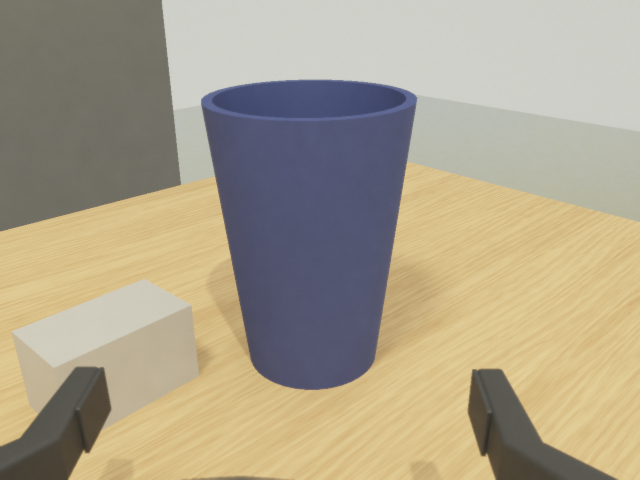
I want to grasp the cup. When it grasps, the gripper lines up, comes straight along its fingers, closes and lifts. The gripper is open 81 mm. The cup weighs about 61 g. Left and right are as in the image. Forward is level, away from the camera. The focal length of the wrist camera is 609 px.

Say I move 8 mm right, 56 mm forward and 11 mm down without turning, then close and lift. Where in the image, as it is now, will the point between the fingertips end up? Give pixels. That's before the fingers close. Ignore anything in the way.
(322, 307)

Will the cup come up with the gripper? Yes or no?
No

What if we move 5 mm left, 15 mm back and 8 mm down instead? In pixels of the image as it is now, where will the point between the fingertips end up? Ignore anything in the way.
(263, 468)

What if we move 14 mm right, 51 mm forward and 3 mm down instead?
(342, 290)

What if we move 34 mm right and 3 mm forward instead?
(439, 380)

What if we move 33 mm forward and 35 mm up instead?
(290, 194)

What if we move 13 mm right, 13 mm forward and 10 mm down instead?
(345, 387)

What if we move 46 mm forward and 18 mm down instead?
(298, 341)
